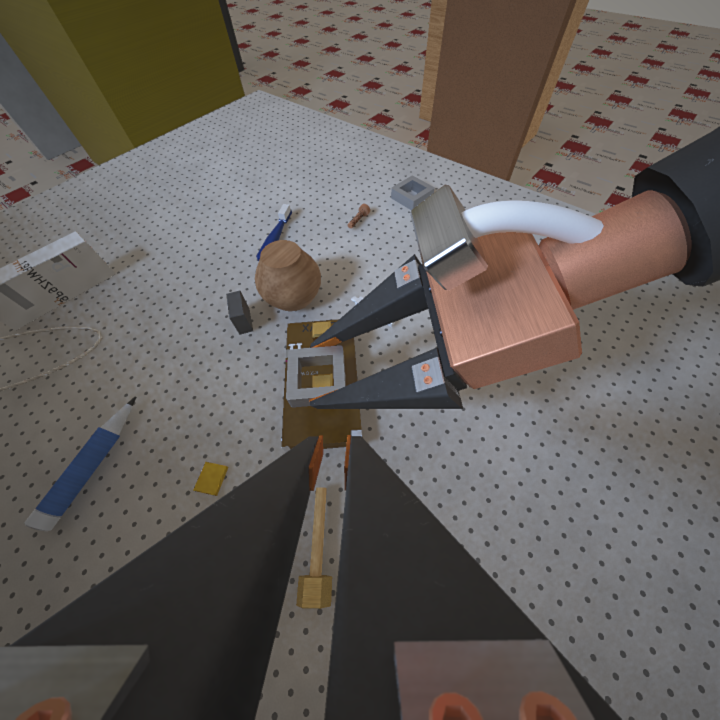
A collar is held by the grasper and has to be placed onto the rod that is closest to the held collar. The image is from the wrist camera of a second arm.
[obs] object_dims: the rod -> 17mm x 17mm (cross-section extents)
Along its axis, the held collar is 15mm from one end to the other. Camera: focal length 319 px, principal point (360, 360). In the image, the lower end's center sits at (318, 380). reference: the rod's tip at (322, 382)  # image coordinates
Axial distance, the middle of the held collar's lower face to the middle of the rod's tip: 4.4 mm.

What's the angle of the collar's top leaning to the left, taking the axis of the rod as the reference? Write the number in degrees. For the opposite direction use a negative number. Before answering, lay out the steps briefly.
Lower end at (318, 380)
10 mm back along its center line: (316, 374)
If it were straight, that would be at (316, 374)
The difference has a component of 0.0 px to the right
At about 1.27 px/mm, that's 0.0 / 1.27 = 0.0 mm
Its top leans asin(0.0 / 10) = 0° that way
=> 0
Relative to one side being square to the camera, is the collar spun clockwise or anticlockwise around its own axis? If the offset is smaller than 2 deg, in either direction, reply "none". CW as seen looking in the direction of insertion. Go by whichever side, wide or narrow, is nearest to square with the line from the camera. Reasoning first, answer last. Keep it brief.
Across its lower end, its midline runs from (291, 382) to (345, 378)
Square to the camera, that would run from (292, 388) to (344, 371)
So it's rolled about 15° clockwise
=> clockwise
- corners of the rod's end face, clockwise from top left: (314, 376), (329, 374), (330, 388), (314, 390)
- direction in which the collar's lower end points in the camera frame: [0.03, 0.51, 0.86]
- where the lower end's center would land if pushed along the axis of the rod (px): (319, 382)
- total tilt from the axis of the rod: 0 deg
